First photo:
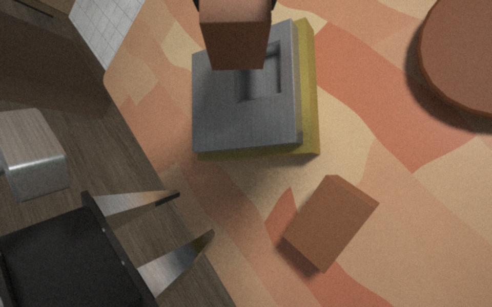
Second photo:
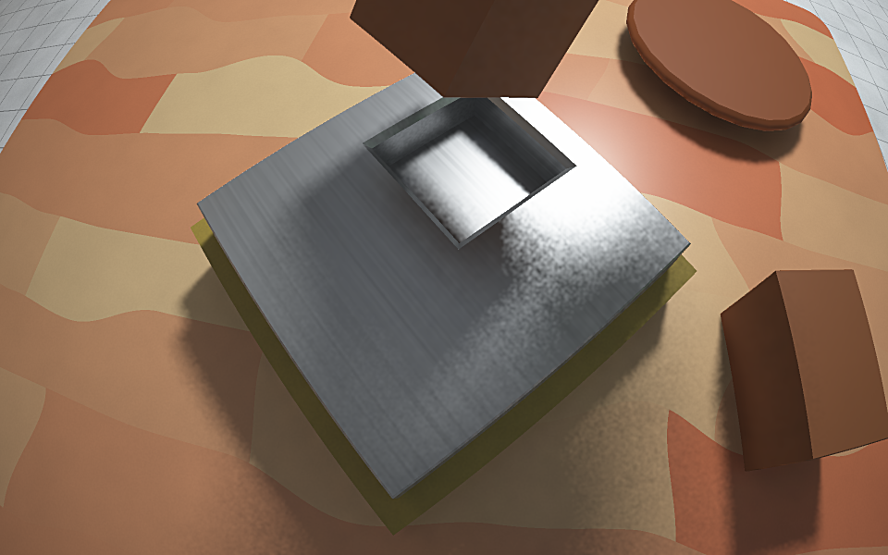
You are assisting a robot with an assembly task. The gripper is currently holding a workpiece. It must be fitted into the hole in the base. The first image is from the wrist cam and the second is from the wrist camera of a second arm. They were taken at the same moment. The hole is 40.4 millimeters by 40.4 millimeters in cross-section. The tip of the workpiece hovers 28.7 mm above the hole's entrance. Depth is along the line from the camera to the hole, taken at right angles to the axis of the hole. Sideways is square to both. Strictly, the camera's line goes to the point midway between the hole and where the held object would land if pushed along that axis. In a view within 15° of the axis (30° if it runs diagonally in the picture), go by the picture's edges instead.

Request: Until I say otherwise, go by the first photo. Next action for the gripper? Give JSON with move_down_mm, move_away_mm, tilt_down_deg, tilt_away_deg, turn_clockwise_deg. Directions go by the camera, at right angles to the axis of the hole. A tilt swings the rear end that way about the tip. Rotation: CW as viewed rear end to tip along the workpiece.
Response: {"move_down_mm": 7.7, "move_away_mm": -7.8, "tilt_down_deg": 21, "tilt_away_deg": 24, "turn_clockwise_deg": 0}
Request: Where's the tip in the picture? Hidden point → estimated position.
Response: [237, 45]
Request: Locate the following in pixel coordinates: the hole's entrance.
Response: [256, 73]
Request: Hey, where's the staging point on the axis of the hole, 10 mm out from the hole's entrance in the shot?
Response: [250, 68]
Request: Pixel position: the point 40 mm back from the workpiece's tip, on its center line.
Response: [235, 10]
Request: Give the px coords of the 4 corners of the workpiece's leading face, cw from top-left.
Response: [211, 22], [261, 21], [263, 69], [212, 70]
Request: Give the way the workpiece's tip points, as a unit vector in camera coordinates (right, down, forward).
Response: [0.01, 0.10, 0.99]
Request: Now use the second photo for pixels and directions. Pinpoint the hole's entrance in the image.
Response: [469, 152]
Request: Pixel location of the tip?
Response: [446, 57]
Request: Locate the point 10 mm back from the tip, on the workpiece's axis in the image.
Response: [463, 23]
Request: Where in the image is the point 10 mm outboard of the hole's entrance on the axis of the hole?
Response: [471, 130]
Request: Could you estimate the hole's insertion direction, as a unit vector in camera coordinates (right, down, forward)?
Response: [-0.01, 0.41, 0.91]
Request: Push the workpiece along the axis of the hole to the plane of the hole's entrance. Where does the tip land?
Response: [444, 130]
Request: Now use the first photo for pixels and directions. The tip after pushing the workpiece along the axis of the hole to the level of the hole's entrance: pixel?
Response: [255, 60]
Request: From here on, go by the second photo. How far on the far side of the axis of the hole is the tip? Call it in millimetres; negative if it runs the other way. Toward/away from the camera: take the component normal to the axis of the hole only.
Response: 8.0
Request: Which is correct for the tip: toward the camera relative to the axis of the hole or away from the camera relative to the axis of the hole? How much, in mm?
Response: Away, 8.0 mm
